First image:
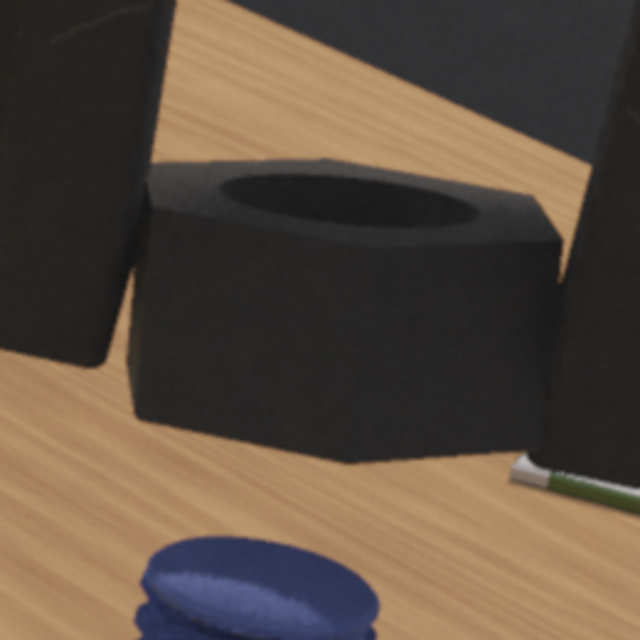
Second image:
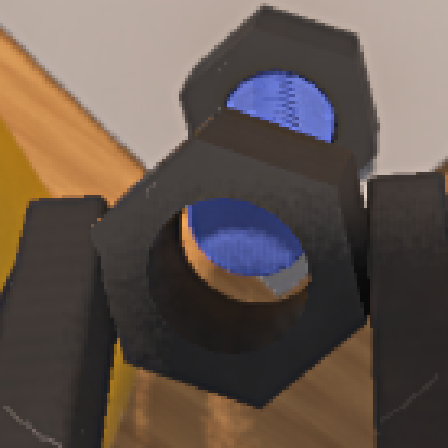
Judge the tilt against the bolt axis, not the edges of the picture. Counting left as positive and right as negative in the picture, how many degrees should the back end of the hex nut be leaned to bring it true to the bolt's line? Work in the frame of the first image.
-5°
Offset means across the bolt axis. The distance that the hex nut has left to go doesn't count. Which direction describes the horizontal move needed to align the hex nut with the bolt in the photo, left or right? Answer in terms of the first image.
Left
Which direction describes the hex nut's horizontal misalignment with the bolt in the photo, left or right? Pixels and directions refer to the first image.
Right
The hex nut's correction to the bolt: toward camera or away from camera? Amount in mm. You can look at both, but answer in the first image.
Toward camera, 3 mm.
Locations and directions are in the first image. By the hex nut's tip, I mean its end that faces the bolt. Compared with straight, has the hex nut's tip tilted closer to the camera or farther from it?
Closer to the camera.
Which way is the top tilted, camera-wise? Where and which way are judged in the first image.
Away from the camera.
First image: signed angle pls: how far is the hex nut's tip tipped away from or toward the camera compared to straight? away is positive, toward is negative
-5°
